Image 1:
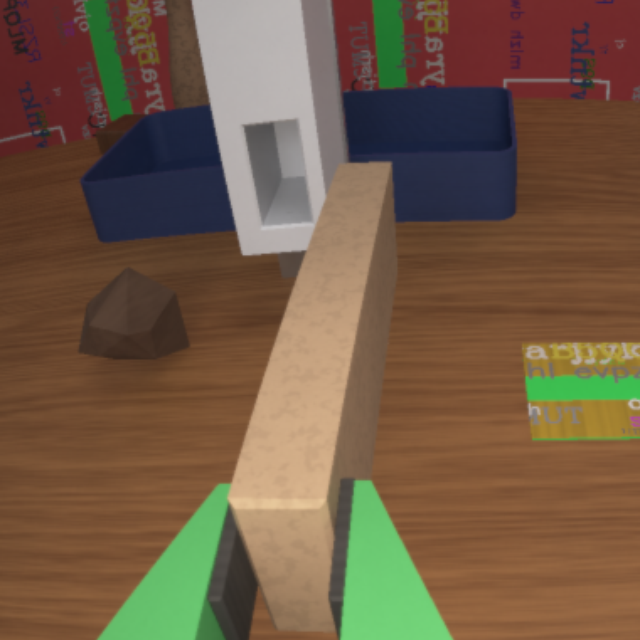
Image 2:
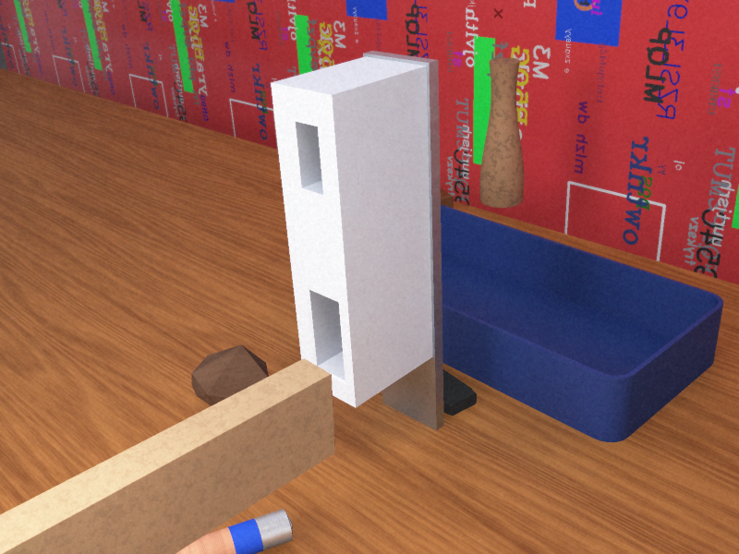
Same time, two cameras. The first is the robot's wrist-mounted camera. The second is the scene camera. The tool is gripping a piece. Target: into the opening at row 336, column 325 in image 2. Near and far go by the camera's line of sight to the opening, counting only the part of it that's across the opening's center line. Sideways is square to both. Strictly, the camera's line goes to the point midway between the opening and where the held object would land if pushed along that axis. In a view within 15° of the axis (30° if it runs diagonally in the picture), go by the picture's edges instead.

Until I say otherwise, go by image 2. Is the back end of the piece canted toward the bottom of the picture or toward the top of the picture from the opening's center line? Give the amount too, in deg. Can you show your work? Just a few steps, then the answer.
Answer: Tip at (321, 405)
50 mm back along its center line: (216, 465)
If it were straight, that would be at (218, 470)
The difference has a component of 5.4 px toward the top of the picture
At about 2.84 px/mm, that's 5.4 / 2.84 = 1.9 mm
Its back end leans asin(1.9 / 50) = 2° that way, so its tip points toward the bottom of the picture
Final answer: up, 2 degrees
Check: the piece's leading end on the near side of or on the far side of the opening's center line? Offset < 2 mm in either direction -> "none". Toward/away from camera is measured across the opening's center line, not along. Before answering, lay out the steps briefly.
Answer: Image 2: tip at (321, 405), opening at (325, 336)
Image 1: tip at (369, 216), opening at (277, 176)
Let g be the gap along the axis, d the offset away from image 2's camera, and s the offset downward in image 2
s ≈ 23.6 mm
In image 2 it looks 14.5 mm out along the axis: 0.83 g + 0.56 d - 0.02 s = 14.5
In image 1 it looks 0.8 mm out along the axis: 0.45 g + 0.84 d + 0.29 s = 0.8
Solving: g = 35.9 mm, d = -26.4 mm
Final answer: near side
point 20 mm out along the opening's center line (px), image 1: (267, 201)
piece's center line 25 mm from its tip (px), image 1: (360, 255)
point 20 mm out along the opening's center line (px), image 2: (292, 355)
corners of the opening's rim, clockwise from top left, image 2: (307, 290), (337, 303), (343, 381), (315, 367)
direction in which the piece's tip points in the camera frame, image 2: [0.71, -0.33, 0.62]
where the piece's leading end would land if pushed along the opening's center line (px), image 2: (383, 365)
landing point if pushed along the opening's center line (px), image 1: (377, 170)
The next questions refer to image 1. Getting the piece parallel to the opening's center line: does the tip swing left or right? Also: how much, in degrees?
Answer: left, 2 degrees
